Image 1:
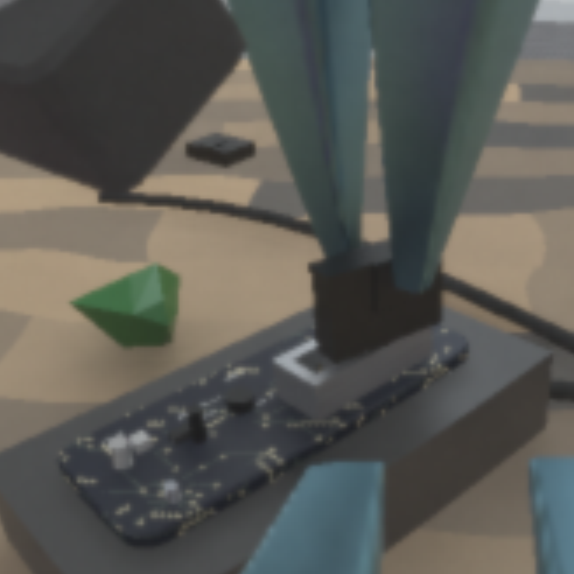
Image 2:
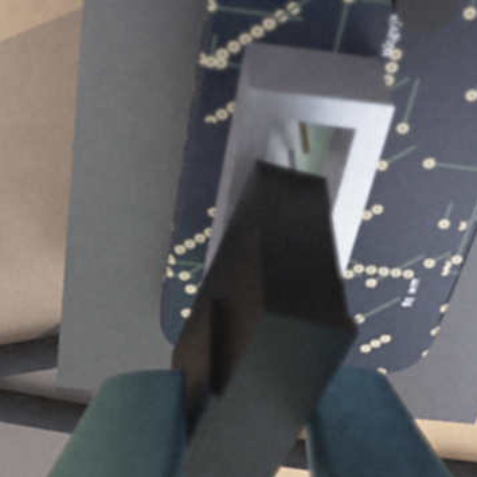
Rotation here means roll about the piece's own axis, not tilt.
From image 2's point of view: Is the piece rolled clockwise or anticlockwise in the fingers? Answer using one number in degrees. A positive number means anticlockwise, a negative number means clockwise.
-20
